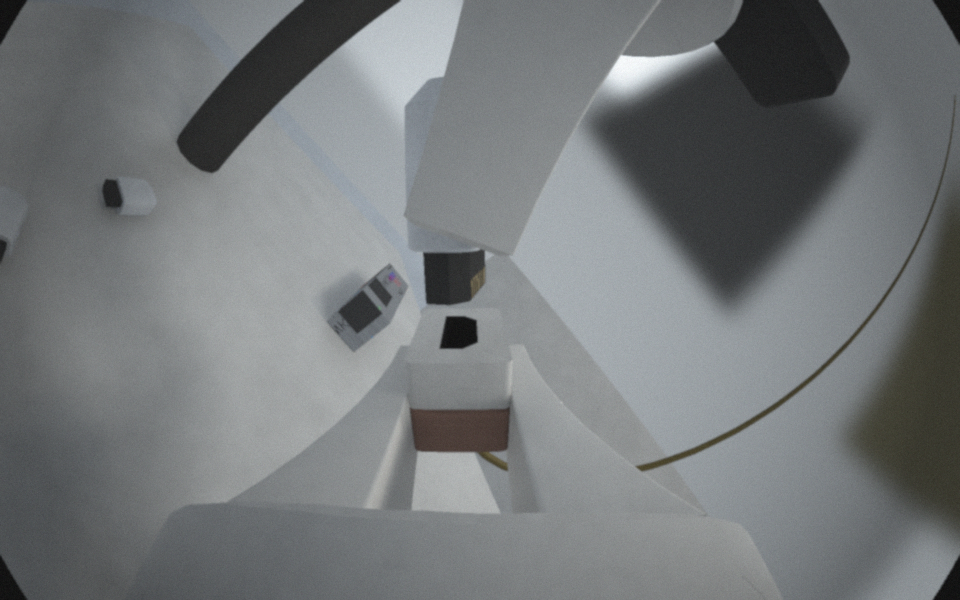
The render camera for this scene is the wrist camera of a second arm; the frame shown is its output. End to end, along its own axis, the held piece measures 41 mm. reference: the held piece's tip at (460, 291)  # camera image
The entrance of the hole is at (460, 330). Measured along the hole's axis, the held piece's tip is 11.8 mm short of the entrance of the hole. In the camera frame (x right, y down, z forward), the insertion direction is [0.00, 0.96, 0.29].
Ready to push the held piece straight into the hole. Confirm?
No. Roll the held piece 13° anticlockwise, as seen from its back end. Move the held piece 7.8 mm further from the camera. Then push it straight in.
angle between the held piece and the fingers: 22°
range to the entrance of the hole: 8.1 cm
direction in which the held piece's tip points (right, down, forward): [0.02, 0.96, 0.28]
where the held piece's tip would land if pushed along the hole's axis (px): (461, 343)
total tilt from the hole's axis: 1°
